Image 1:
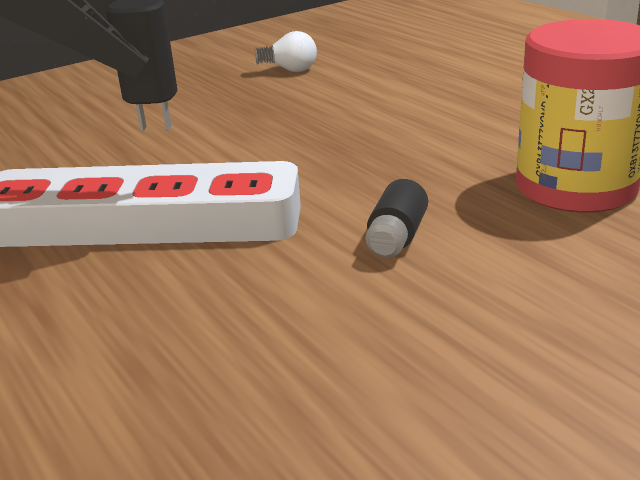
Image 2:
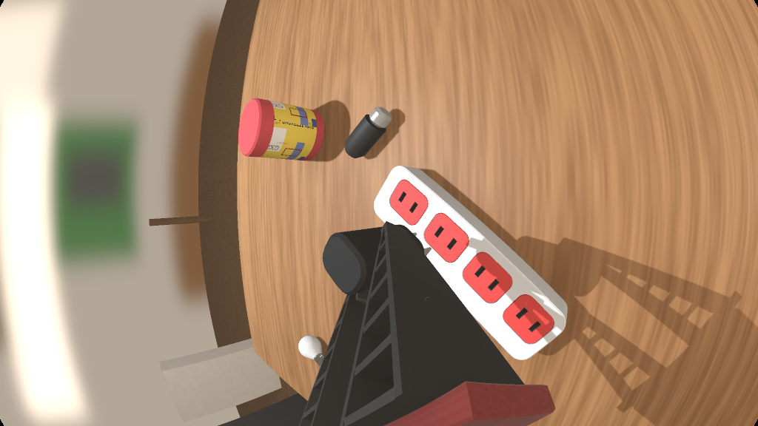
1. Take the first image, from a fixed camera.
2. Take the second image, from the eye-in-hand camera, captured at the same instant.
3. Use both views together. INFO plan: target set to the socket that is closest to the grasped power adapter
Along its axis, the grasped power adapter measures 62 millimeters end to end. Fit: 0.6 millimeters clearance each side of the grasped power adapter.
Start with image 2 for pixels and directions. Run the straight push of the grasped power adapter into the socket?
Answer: Yes. It's lined up and straight, so slide it straight in.
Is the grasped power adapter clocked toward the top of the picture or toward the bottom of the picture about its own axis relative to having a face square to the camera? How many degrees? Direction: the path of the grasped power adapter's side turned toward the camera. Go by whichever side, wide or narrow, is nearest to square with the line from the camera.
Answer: Up, 34°
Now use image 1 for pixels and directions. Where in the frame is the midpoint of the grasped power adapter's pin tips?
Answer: (156,129)
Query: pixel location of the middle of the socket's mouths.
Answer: (165,185)
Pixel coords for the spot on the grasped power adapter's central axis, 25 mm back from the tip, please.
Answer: (147,81)
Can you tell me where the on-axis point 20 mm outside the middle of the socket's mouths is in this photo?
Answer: (159,150)
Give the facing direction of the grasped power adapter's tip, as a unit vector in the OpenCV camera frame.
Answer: [0.06, 0.86, 0.50]
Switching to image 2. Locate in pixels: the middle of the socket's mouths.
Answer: (445,237)
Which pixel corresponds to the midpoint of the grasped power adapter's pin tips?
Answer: (421,244)
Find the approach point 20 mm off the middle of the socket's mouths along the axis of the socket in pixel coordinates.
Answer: (430,241)
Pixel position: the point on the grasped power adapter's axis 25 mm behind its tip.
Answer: (395,251)
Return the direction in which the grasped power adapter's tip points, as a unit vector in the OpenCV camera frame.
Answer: [0.65, -0.05, 0.76]
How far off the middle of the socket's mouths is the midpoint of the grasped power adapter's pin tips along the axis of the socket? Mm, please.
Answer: 31 mm
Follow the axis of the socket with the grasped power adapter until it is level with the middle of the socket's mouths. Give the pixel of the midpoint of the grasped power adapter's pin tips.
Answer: (445,237)
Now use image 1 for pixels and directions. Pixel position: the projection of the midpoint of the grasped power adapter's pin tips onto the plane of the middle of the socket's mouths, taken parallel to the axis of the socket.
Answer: (165,185)
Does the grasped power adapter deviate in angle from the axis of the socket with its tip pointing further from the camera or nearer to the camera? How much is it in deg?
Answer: 0°
